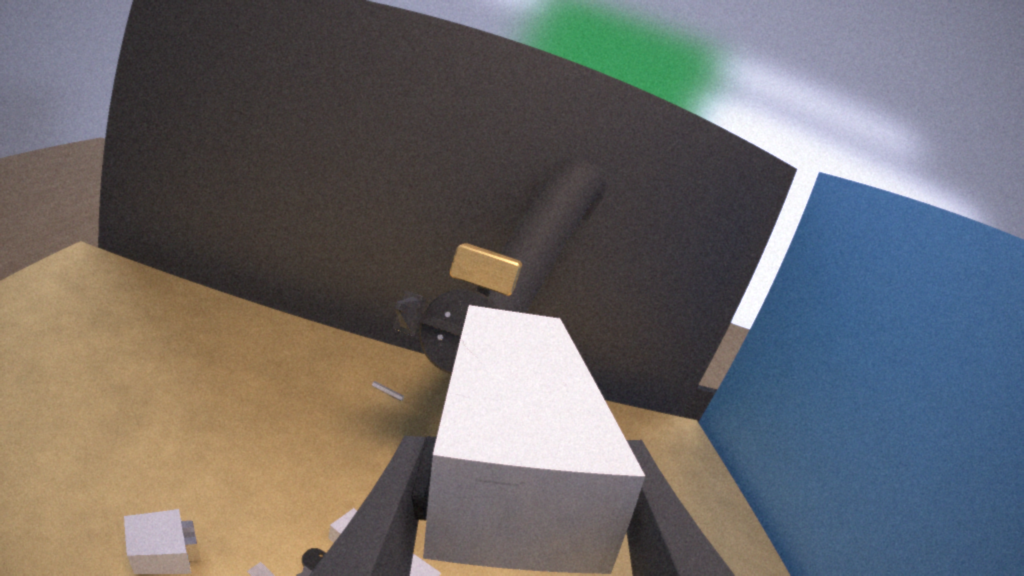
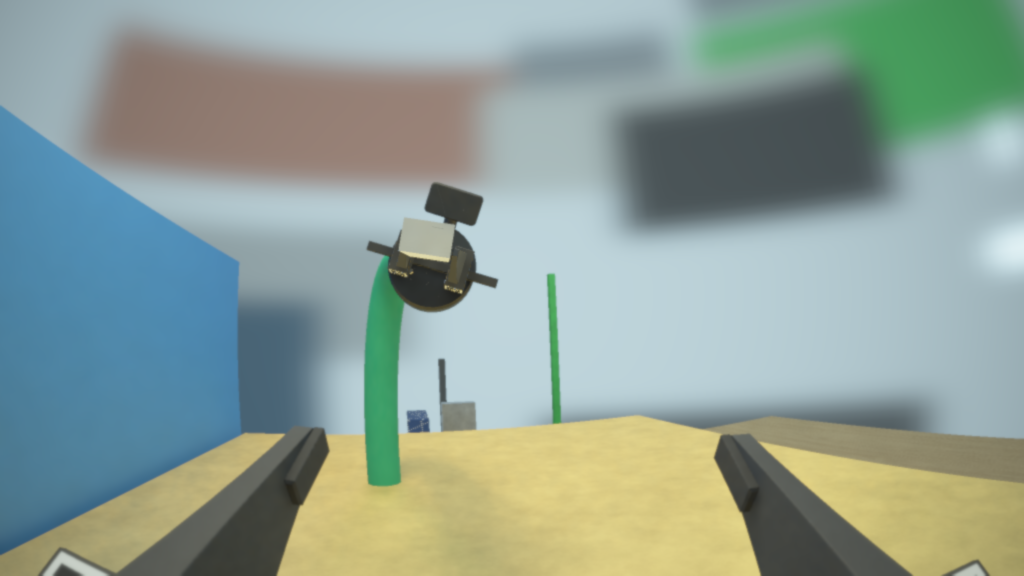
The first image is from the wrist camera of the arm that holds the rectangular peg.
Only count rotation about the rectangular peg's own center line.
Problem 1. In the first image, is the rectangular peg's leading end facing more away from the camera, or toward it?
away
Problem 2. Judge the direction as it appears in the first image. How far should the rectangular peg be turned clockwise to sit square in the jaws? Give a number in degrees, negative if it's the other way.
-8
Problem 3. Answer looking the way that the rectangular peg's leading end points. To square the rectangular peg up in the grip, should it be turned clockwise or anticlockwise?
anticlockwise
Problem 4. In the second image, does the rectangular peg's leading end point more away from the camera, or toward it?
toward
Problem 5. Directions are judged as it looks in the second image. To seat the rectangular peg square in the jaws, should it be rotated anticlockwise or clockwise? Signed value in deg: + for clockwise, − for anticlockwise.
8
